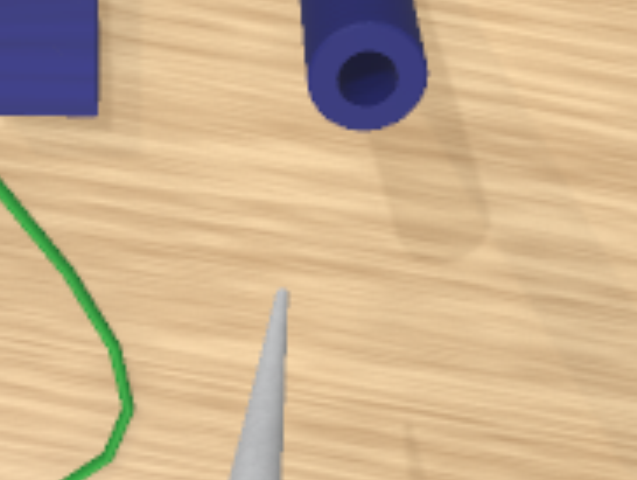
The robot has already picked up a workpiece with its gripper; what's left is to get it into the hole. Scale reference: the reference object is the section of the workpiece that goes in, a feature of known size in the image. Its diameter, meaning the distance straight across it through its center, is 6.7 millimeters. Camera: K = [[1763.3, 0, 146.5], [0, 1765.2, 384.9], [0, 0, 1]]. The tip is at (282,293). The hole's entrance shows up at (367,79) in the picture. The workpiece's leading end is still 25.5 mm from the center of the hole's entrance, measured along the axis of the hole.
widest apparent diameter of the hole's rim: 62 px
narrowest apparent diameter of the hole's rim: 54 px
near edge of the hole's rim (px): (365,51)
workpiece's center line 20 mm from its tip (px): (267,393)
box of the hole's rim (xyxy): [336, 51, 398, 106]
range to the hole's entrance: 21.1 cm
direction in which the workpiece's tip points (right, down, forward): [0.14, -0.55, 0.83]
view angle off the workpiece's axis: 31 degrees
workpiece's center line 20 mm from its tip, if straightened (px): (288,404)
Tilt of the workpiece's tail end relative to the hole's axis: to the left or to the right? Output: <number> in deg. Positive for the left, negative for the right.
+5
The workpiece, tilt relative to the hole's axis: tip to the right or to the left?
right
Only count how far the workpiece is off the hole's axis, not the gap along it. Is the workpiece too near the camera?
No
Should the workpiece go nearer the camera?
Yes
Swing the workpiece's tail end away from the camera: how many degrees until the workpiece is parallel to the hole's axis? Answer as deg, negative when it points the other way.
+4
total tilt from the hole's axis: 7 degrees
